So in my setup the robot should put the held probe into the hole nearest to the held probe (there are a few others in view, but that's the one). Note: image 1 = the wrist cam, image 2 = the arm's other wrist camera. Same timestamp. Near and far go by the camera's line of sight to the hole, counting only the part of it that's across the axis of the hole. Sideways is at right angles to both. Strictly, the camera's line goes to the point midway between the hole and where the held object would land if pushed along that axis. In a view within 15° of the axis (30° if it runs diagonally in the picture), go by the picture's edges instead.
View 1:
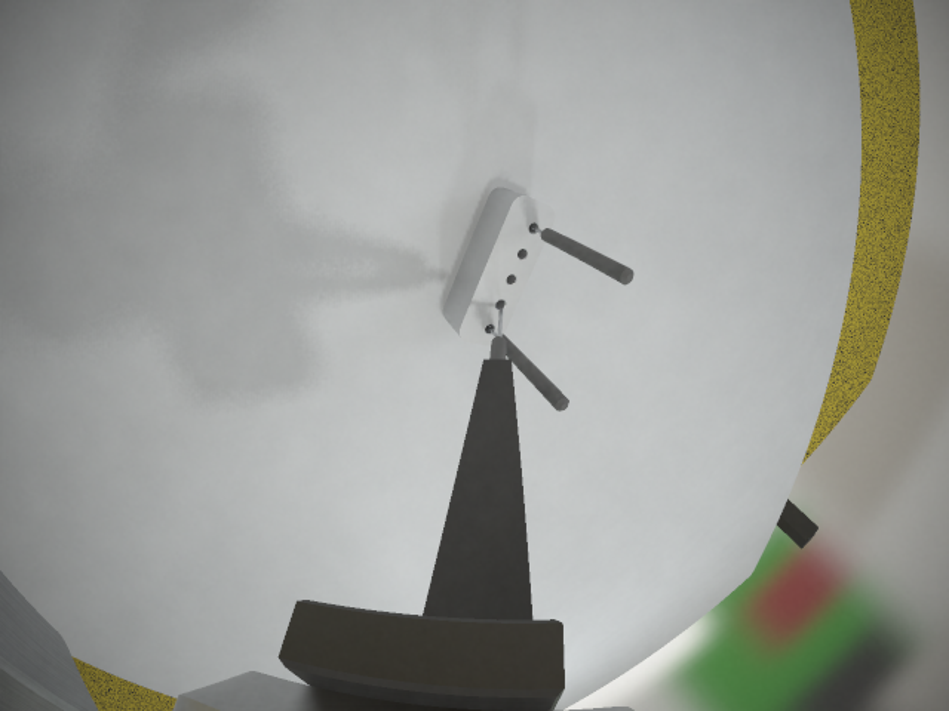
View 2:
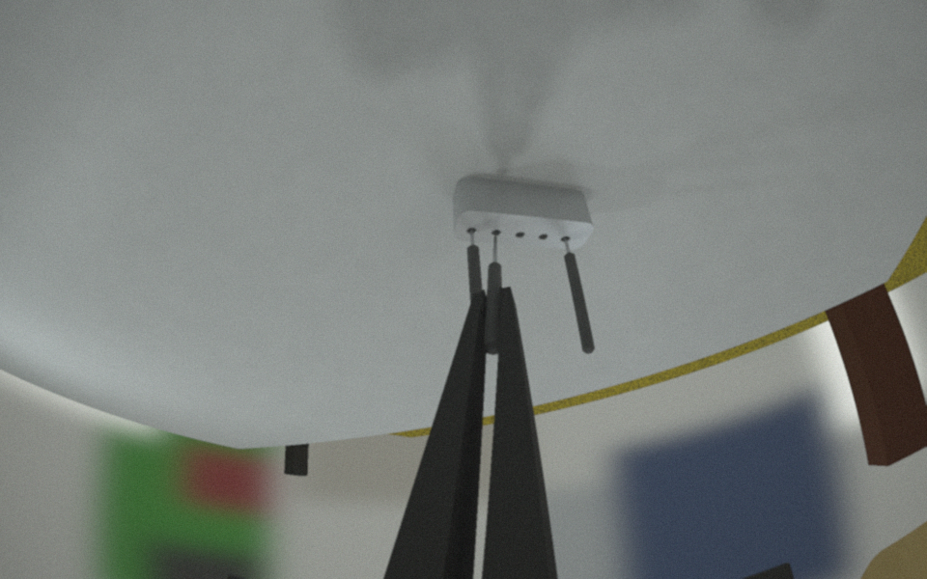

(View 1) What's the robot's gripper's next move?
Tilt the held probe's tail end 20° toward the top of the picture and 20° to the far side, pivoting on its leading end. Then guide it straight in.
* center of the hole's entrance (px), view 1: (500, 304)
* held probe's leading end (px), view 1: (501, 307)
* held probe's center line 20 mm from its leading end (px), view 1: (500, 327)
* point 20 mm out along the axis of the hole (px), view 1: (520, 322)
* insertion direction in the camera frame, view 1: [-0.39, -0.48, 0.79]
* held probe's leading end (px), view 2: (495, 235)
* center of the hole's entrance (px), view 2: (496, 233)
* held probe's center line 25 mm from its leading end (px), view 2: (495, 258)
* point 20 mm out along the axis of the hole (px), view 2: (500, 264)
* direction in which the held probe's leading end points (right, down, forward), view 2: [0.06, -0.53, 0.85]
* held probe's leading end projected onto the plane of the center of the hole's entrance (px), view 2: (495, 233)
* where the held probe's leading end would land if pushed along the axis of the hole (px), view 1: (500, 306)
